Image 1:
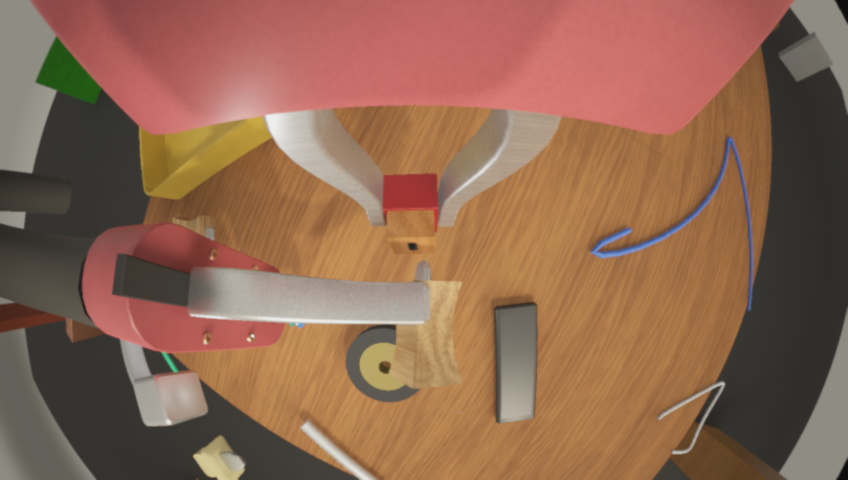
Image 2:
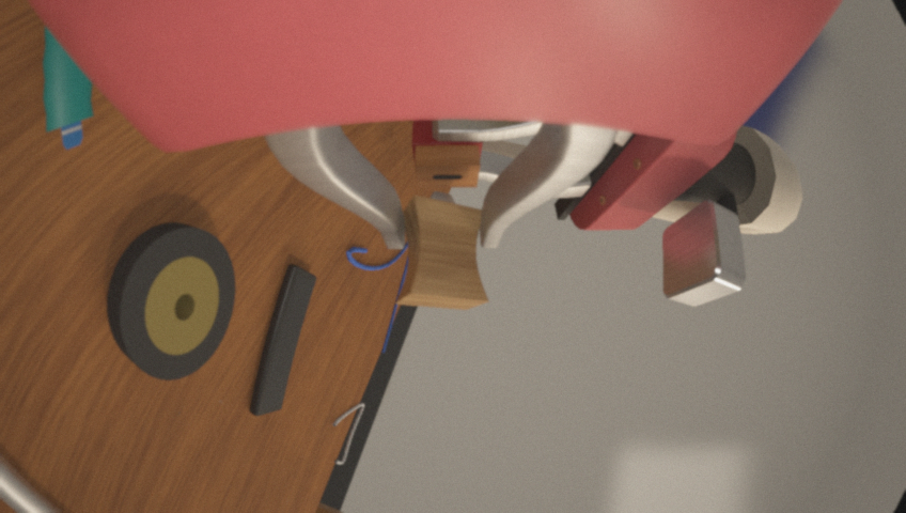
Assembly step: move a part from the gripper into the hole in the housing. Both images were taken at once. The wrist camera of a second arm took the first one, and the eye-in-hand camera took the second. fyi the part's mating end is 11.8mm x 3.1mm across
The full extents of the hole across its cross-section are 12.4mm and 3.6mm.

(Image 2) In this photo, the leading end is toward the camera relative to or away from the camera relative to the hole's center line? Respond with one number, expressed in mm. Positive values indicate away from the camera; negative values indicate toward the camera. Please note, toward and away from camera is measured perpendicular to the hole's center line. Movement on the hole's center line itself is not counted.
4

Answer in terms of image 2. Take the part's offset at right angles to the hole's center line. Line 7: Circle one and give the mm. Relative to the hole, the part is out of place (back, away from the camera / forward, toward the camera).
Back, away from the camera, 4 mm

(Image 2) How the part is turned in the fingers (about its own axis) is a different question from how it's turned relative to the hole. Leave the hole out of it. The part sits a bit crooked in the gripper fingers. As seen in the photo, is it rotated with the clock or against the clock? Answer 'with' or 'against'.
with

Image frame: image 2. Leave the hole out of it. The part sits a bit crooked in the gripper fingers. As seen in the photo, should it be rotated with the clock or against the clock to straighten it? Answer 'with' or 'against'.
against

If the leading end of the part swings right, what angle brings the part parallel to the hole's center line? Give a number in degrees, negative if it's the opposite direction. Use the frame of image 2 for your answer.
-0.9

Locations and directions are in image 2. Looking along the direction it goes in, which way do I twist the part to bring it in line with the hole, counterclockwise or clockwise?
Twist it 23.4° counterclockwise.
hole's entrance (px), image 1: (412, 246)
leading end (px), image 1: (422, 262)
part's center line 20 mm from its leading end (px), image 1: (422, 313)
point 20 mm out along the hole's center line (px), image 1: (412, 298)
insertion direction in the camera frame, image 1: [0.00, -0.96, 0.26]
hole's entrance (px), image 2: (447, 177)
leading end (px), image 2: (442, 193)
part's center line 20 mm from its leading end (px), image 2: (441, 238)
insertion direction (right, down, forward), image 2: [-0.01, -0.94, 0.33]
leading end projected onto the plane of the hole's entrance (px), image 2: (442, 182)
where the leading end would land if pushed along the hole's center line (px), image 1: (422, 247)

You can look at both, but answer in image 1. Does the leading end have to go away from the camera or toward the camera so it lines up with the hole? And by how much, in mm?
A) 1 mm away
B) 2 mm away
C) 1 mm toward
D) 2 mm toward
D
